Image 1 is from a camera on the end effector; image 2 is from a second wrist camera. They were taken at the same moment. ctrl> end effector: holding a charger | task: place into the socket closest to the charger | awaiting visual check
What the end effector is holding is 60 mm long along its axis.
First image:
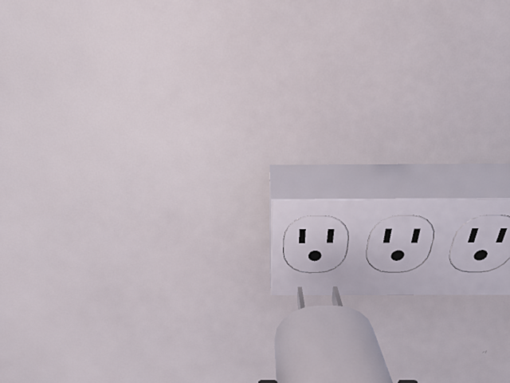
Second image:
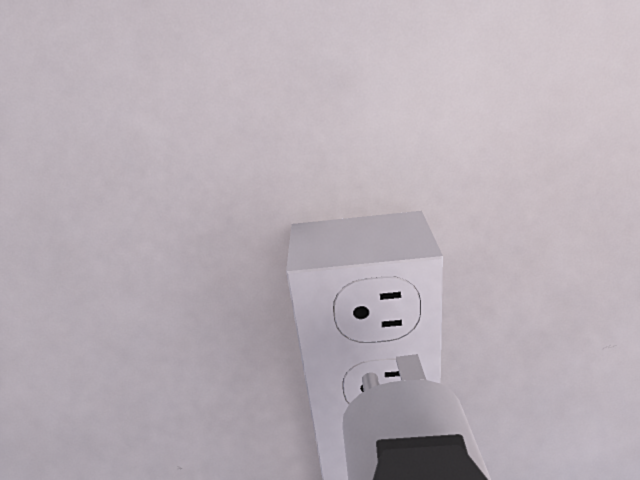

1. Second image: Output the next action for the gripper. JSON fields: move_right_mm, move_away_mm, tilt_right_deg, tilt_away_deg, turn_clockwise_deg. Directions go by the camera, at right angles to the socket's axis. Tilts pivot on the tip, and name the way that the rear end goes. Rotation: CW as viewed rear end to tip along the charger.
{"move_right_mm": -0.3, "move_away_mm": 4.6, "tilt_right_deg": -3, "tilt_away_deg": 0, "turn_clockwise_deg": 0}

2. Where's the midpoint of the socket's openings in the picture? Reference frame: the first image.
(315, 245)

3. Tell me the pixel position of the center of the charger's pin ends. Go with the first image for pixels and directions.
(316, 303)

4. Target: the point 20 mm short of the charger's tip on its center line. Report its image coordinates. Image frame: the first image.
(324, 347)

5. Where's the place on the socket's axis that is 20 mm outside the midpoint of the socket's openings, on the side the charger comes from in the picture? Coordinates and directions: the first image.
(322, 274)

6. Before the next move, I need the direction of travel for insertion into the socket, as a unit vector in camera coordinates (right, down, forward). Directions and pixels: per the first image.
[0.01, -0.46, 0.89]

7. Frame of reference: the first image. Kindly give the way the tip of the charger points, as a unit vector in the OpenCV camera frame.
[0.00, -0.42, 0.91]

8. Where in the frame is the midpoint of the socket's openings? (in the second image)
(377, 311)

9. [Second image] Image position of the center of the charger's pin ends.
(389, 374)

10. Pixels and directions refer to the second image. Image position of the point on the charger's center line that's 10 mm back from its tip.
(396, 401)

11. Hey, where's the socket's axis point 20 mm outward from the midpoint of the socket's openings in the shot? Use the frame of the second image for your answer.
(384, 348)

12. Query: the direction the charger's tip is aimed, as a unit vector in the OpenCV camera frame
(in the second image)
[-0.06, -0.48, 0.88]

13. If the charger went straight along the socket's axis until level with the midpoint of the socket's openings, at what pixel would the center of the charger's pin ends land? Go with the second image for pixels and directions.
(376, 301)

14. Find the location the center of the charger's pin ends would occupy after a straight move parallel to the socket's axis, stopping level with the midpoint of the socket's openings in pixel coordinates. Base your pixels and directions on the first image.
(305, 245)
